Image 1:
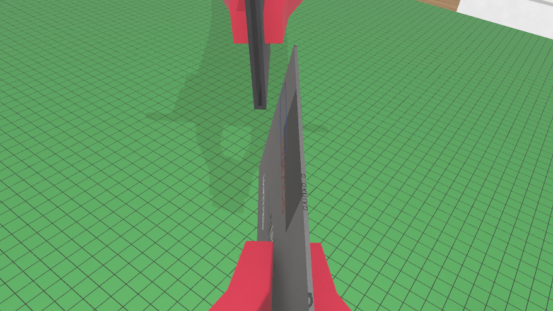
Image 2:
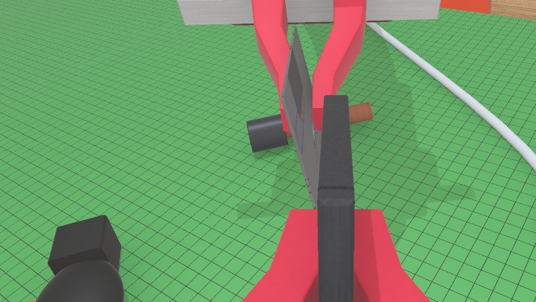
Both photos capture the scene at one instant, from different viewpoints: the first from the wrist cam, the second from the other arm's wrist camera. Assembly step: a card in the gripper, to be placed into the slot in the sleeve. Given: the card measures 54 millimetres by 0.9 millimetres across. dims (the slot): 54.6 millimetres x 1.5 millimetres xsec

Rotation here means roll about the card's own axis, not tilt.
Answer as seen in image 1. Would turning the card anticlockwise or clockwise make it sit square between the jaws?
Anticlockwise
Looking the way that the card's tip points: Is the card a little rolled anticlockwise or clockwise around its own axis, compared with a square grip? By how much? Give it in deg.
12° clockwise
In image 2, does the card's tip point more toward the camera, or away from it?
Toward
